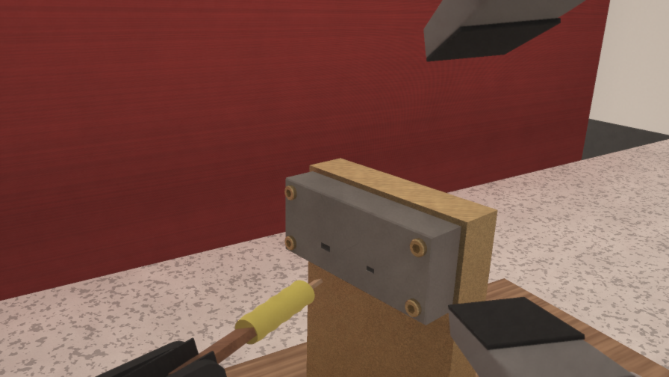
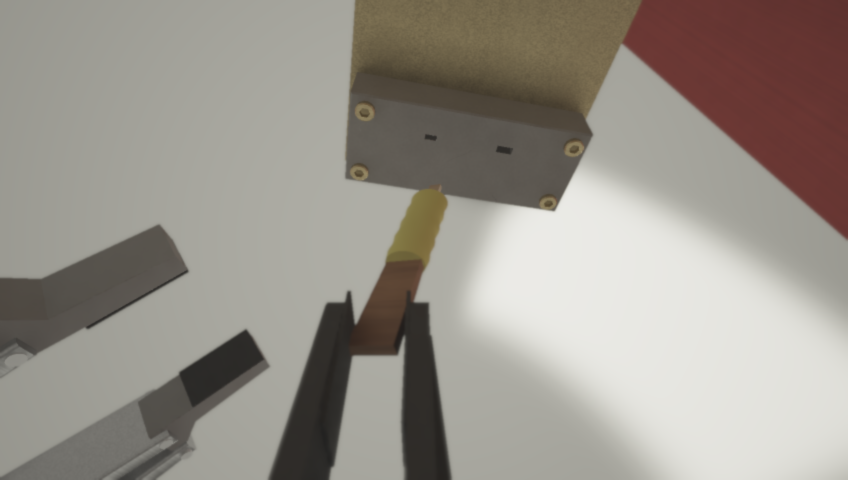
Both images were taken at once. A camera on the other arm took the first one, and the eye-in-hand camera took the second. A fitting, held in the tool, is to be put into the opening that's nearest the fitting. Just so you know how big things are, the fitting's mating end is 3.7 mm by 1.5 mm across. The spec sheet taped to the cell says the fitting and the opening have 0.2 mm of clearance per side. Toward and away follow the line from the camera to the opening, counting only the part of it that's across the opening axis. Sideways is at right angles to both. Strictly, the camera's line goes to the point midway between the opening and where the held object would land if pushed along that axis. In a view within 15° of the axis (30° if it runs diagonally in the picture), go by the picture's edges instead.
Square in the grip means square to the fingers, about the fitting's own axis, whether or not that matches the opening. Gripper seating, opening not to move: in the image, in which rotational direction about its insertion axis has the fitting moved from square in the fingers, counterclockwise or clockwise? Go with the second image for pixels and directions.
Counterclockwise
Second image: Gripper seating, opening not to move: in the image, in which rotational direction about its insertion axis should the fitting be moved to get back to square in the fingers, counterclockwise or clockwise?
Clockwise
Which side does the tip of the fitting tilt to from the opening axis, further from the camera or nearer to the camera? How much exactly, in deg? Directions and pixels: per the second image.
5° further
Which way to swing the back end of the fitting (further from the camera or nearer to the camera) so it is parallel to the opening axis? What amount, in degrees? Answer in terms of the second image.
5° further
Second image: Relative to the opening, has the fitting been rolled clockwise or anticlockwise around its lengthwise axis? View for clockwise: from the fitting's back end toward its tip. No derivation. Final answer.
Anticlockwise
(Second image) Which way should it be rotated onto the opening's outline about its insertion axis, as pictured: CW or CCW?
CW
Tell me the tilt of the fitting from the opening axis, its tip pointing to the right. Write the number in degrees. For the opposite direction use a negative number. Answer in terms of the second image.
+11
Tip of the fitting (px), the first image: (318, 280)
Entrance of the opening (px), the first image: (370, 269)
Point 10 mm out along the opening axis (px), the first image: (352, 277)
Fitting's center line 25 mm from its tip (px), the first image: (275, 311)
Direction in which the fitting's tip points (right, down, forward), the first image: [0.58, -0.30, 0.75]
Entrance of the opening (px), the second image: (430, 137)
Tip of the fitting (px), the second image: (435, 186)
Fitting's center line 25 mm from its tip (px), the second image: (417, 232)
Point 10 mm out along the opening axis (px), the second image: (430, 152)
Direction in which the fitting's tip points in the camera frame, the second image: [0.22, -0.60, 0.77]
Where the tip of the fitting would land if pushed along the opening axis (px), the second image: (435, 145)
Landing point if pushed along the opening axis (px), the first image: (366, 261)
